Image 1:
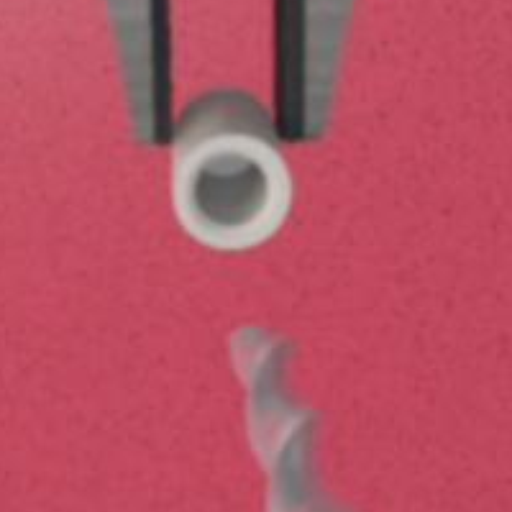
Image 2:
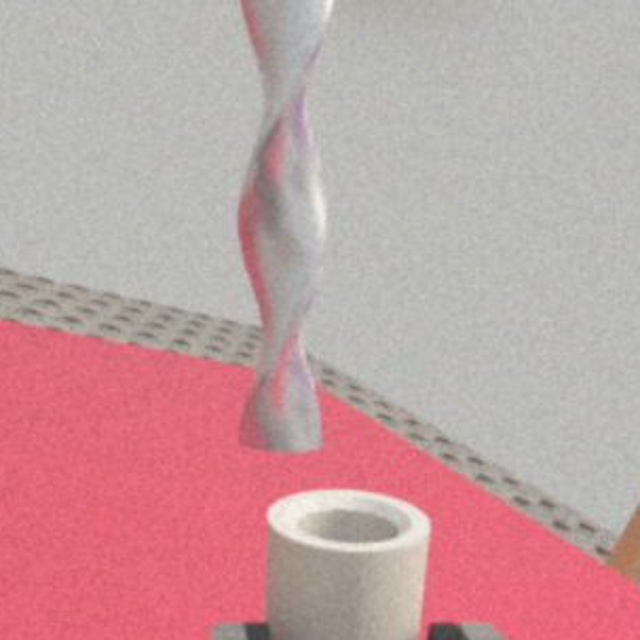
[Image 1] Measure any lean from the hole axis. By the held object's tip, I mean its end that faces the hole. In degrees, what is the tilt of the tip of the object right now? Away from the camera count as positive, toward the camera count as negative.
+2°

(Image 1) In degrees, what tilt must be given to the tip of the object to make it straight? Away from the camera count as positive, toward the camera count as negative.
-2°

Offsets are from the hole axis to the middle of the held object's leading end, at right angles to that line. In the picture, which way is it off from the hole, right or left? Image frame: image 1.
right

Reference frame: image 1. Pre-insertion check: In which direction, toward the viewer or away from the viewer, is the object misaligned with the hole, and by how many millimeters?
Away from the viewer, 17.4 mm

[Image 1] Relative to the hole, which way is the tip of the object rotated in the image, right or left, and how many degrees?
Left, 2 degrees

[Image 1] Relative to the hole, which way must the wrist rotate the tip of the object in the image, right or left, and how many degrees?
Right, 2 degrees

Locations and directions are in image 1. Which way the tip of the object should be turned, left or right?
It should be turned to the right.
